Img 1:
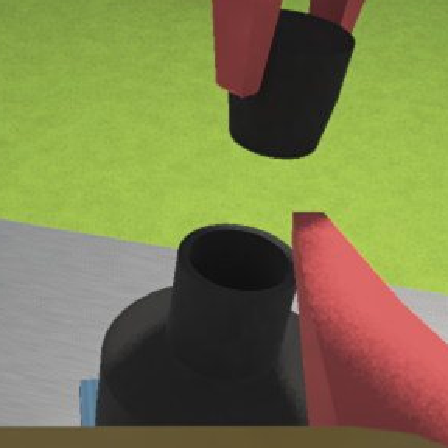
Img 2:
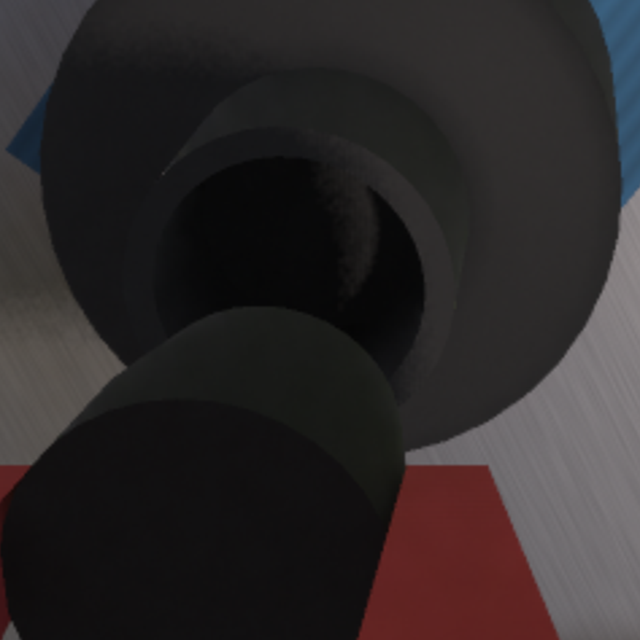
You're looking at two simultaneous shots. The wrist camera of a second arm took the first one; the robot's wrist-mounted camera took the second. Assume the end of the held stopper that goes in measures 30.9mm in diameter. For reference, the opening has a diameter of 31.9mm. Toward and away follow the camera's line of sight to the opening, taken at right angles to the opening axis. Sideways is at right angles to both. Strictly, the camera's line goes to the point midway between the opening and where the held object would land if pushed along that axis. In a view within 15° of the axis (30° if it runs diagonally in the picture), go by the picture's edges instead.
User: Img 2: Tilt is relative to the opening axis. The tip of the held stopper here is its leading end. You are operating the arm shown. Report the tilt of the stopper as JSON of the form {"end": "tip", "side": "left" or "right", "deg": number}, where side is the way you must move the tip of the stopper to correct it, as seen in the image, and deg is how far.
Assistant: {"end": "tip", "side": "left", "deg": 2}

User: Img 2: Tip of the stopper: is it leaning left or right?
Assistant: Right.
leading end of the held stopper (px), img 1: (273, 135)
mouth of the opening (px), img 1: (239, 258)
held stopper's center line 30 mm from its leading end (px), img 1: (293, 36)
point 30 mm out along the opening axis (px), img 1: (256, 175)
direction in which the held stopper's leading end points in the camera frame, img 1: [-0.16, 0.83, 0.54]
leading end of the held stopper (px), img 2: (269, 431)
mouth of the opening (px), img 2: (289, 288)
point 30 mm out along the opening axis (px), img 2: (248, 380)
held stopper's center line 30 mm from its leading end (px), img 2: (203, 574)
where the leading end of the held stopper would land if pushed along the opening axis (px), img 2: (323, 293)
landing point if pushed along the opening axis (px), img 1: (249, 254)
